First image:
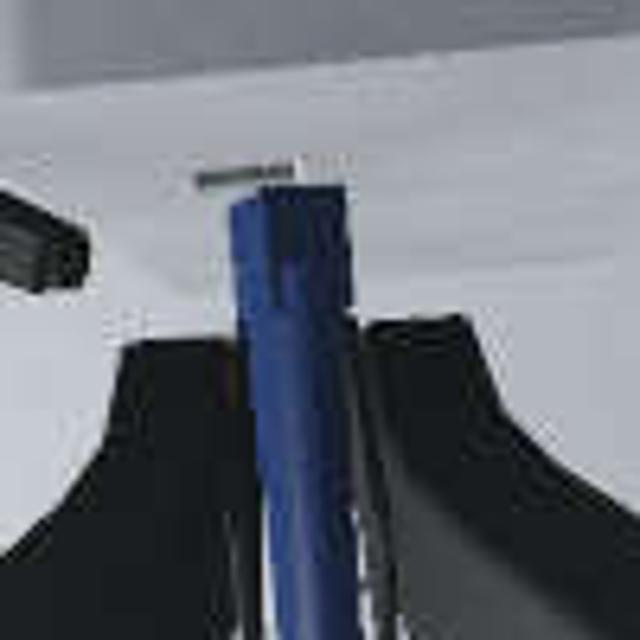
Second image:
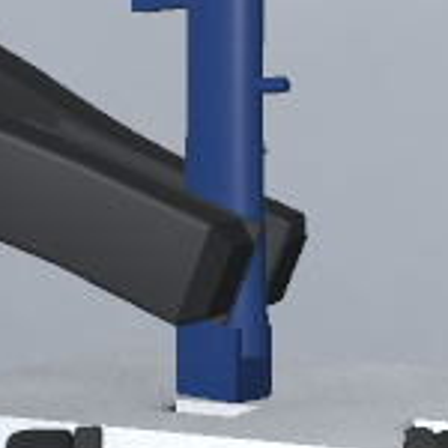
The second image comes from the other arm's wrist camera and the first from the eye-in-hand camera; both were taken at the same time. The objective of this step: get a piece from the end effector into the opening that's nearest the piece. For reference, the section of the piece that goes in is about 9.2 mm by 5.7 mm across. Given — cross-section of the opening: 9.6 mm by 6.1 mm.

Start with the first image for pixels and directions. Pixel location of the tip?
(284, 194)
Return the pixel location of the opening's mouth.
(249, 179)
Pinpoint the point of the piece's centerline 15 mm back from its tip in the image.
(302, 415)
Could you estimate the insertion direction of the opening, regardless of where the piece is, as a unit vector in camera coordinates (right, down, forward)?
[-0.08, -0.99, -0.06]
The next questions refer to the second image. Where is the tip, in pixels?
(223, 396)
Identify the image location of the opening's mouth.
(202, 407)
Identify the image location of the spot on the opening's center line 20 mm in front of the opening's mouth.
(202, 227)
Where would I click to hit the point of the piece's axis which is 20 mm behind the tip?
(223, 216)
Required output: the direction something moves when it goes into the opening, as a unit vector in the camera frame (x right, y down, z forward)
[0.02, 0.99, 0.16]
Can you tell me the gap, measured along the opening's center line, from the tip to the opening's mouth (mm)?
1.1
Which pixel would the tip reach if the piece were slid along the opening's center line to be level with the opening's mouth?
(223, 405)
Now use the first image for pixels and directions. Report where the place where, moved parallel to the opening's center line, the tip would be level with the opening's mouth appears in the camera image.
(283, 179)
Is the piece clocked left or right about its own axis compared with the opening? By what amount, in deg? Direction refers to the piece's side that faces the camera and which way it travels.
18° right
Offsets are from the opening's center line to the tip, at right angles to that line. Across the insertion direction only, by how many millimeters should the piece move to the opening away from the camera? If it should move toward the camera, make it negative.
-1.4 mm
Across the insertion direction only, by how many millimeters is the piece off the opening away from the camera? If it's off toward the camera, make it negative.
+1.4 mm
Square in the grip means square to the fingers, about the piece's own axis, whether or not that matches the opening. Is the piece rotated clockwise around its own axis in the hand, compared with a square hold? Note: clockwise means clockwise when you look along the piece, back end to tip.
Yes
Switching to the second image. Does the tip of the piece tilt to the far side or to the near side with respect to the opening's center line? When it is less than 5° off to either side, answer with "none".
none
